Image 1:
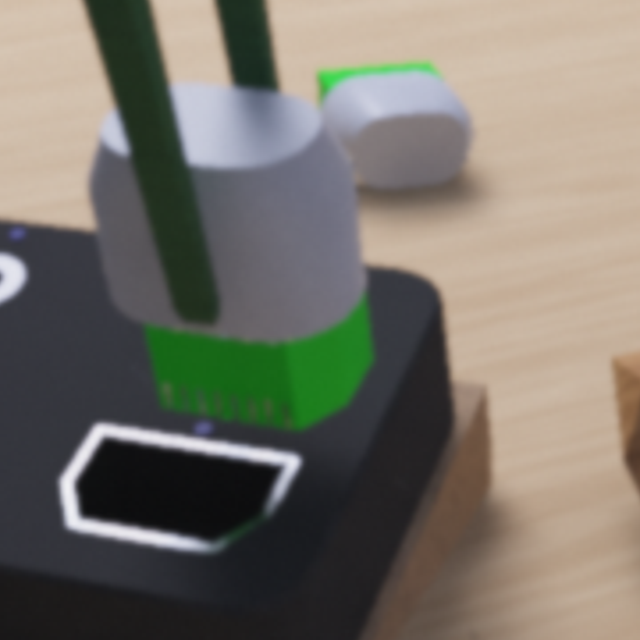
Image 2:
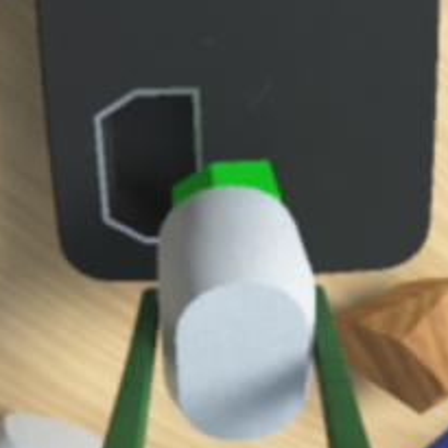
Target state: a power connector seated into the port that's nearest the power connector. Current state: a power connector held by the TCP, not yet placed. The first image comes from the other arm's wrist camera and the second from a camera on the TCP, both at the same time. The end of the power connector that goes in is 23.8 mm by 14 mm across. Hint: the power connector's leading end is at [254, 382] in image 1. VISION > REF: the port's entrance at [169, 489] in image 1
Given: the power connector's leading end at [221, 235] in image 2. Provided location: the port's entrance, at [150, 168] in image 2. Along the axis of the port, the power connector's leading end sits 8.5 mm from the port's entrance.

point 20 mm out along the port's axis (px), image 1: [134, 356]
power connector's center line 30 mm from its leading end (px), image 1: [215, 154]
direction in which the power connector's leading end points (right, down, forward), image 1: [0.08, 0.76, 0.65]
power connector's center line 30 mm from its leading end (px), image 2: [240, 349]
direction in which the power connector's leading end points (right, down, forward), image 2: [-0.08, -0.21, 0.97]
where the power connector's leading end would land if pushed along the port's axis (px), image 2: [220, 211]
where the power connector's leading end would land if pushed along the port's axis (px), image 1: [265, 437]

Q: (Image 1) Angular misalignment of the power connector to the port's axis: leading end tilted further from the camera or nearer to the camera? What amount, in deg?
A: nearer, 3°

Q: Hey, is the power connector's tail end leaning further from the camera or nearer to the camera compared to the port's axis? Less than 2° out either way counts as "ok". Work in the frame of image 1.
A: further

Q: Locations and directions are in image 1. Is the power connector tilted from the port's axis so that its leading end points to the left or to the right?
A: left

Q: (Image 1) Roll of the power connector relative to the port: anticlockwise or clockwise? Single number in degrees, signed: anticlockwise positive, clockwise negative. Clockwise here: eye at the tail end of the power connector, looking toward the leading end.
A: -1

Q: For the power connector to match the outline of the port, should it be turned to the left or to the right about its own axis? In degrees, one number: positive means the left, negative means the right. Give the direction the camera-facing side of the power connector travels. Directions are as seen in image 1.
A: -1

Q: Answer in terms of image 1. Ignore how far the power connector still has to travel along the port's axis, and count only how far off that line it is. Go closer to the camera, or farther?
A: Closer.

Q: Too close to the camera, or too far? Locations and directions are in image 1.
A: Too far.

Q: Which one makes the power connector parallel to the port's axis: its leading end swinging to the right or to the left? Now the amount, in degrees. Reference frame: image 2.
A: right, 3°

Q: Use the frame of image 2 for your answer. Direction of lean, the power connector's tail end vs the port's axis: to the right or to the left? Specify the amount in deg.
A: right, 3°
